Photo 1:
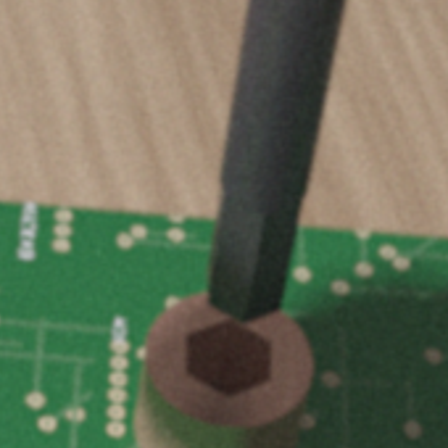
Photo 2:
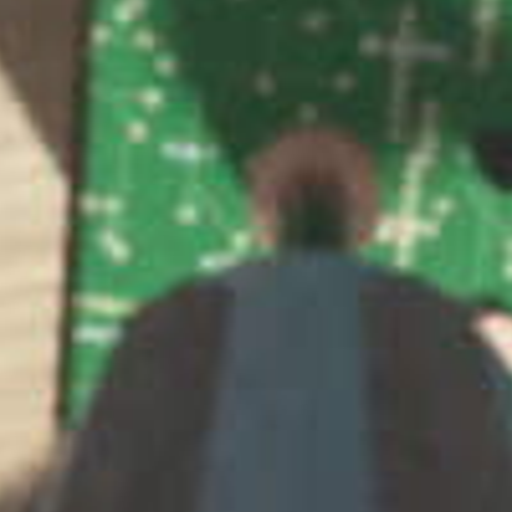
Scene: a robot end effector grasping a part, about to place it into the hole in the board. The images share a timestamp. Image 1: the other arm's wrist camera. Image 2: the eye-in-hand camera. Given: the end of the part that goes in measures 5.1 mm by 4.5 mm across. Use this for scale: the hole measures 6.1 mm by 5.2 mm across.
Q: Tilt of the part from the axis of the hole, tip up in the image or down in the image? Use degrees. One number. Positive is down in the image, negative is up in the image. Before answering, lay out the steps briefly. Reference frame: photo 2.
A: Tip at [314, 213]
50 mm back along its center line: [310, 350]
If it were straight, that would be at [310, 350]
The difference has a component of 0.1 px down in the image
At about 17.73 px/mm, that's 0.1 / 17.73 = 0.0 mm
Its rear end leans asin(0.0 / 50) = 0° that way
Answer: 0

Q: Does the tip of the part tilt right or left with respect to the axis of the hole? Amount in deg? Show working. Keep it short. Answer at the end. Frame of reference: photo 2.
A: Tip at [314, 213]
50 mm back along its center line: [310, 350]
If it were straight, that would be at [310, 350]
The difference has a component of 0.6 px right
At about 17.9 px/mm, that's 0.6 / 17.9 = 0.0 mm
Its rear end leans asin(0.0 / 50) = 0° that way
Answer: 0°
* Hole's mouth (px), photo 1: [228, 357]
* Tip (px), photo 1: [243, 293]
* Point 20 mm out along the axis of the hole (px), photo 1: [269, 132]
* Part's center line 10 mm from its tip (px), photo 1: [264, 180]
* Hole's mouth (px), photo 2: [314, 203]
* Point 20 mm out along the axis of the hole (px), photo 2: [313, 247]
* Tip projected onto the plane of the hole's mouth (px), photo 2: [314, 201]
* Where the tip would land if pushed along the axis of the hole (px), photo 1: [231, 357]
